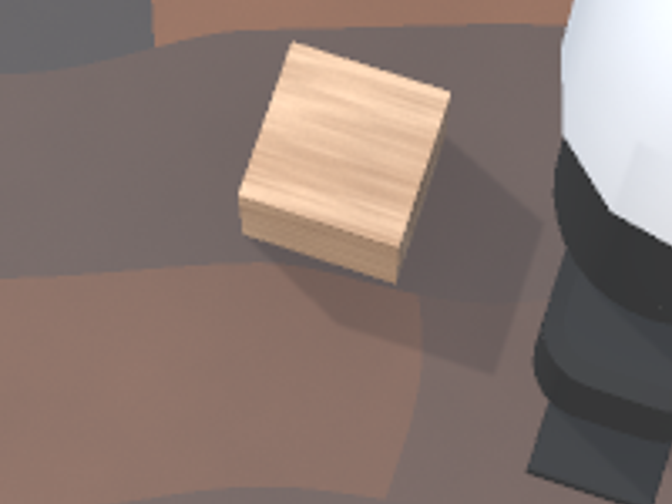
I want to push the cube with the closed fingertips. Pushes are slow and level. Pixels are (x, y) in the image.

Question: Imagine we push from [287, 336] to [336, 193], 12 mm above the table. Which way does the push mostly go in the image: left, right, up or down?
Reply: up

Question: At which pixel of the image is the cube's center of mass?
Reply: [344, 164]

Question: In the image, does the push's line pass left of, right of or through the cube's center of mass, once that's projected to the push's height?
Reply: Through it

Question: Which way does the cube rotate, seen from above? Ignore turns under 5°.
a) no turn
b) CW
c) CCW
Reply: a
